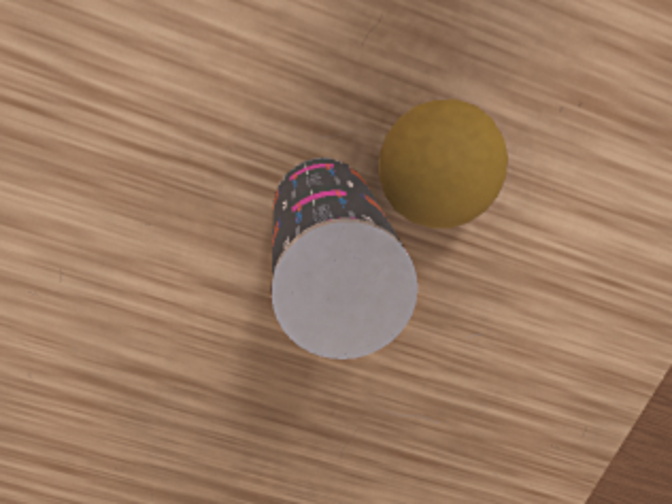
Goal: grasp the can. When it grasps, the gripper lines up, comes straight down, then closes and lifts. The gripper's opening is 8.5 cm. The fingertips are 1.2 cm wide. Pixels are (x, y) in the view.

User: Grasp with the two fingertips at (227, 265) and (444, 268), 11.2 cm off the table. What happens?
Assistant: It's held firmly, and lifts cleanly.
